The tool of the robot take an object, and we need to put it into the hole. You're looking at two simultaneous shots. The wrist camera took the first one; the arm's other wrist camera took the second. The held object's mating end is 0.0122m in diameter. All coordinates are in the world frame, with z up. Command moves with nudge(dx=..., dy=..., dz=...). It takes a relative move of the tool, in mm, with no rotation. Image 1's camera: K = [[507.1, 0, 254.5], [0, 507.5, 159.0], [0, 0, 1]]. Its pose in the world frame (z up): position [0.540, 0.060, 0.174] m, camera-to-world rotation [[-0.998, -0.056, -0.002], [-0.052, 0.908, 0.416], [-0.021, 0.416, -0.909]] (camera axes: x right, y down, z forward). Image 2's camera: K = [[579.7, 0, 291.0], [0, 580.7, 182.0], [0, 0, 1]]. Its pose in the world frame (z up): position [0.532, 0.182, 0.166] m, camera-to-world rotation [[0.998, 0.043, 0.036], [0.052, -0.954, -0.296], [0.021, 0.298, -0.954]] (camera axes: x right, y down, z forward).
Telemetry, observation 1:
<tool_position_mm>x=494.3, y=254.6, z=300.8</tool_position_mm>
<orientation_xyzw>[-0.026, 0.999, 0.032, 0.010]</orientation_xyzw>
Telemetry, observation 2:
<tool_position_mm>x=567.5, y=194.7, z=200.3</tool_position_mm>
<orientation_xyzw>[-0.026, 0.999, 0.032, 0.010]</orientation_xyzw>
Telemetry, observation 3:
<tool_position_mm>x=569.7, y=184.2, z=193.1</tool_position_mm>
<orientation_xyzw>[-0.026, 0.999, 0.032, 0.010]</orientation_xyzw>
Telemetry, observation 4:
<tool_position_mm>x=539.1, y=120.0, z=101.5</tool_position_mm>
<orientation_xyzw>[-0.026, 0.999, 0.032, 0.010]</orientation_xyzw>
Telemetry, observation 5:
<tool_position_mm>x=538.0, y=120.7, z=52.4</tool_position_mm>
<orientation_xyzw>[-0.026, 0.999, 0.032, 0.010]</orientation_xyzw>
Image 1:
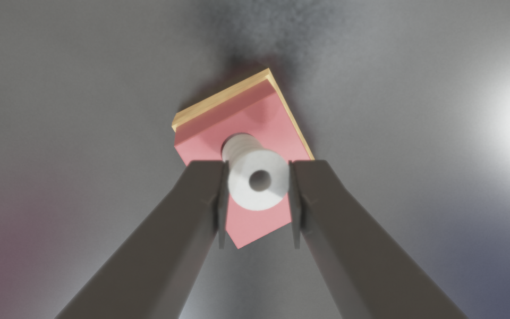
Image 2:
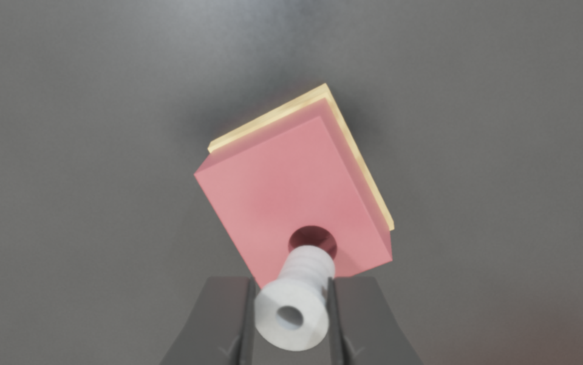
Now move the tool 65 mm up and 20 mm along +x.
nudge(dx=20.0, dy=0.0, dz=65.0)

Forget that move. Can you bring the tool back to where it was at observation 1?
nudge(dx=-43.7, dy=133.9, dz=248.4)

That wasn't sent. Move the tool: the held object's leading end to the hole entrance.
nudge(dx=0.8, dy=2.4, dz=-7.0)

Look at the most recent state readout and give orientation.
[-0.026, 0.999, 0.032, 0.010]
